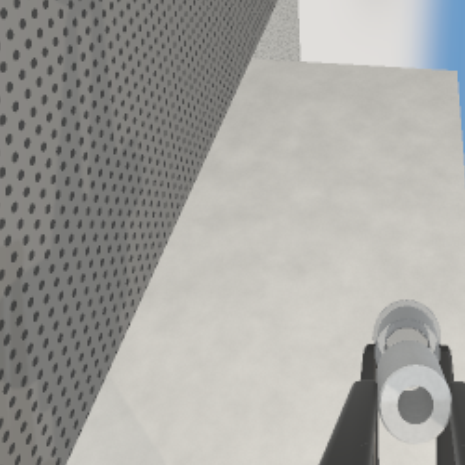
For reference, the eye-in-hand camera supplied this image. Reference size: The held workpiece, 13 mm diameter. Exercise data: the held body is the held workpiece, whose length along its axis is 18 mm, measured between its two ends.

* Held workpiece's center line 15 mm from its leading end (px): (414, 399)
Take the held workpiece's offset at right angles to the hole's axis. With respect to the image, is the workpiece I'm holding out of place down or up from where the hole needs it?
up
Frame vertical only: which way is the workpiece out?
Toward the top
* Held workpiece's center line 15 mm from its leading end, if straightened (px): (408, 398)
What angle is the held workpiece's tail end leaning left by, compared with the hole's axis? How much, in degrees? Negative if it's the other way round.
-4
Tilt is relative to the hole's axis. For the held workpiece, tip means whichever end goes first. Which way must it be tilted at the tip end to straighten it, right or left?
right
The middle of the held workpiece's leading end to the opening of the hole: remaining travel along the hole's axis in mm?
Can't tell exactly from nearly end-on: about 60 to 83 mm. A look from the side would help.
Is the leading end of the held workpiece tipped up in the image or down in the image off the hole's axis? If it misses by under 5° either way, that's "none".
none
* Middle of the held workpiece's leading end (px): (408, 374)
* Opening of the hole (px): (407, 353)
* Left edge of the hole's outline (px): (383, 352)
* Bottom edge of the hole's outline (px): (407, 378)
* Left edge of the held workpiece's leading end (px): (376, 374)
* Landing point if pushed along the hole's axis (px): (407, 310)
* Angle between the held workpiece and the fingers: 10°
